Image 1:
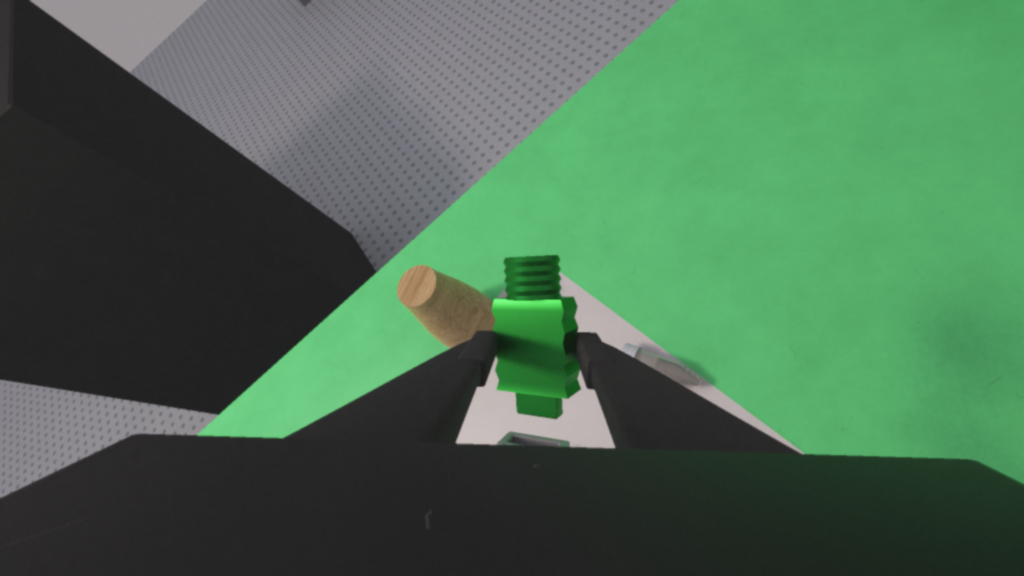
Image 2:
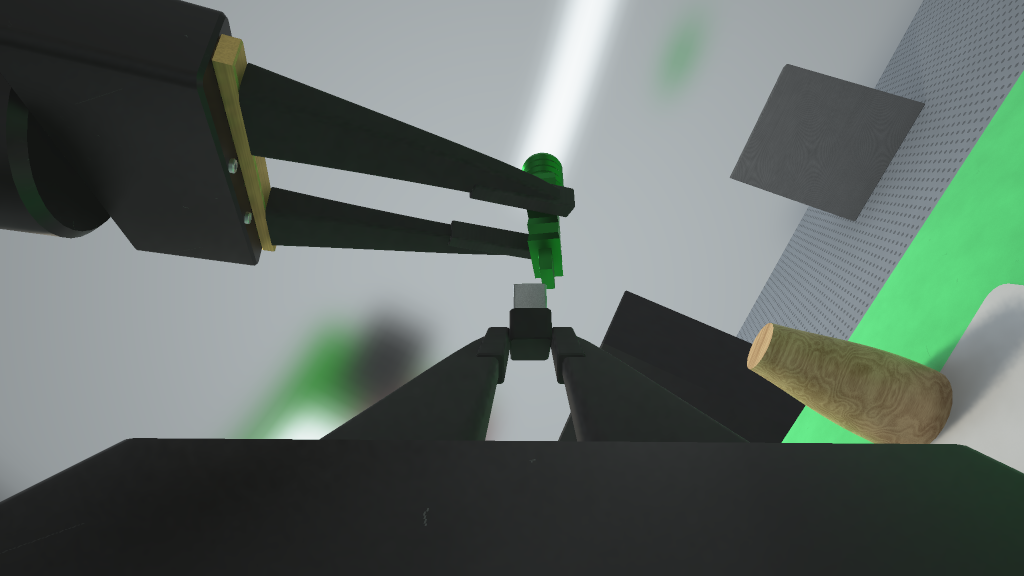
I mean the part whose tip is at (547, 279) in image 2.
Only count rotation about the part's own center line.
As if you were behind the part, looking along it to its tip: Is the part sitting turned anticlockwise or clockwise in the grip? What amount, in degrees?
clockwise, 28 deg

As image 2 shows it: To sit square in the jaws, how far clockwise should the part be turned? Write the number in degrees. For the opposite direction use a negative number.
28

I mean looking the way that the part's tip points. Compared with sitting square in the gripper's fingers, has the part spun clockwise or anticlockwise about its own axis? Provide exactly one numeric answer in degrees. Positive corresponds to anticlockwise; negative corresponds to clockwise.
-28
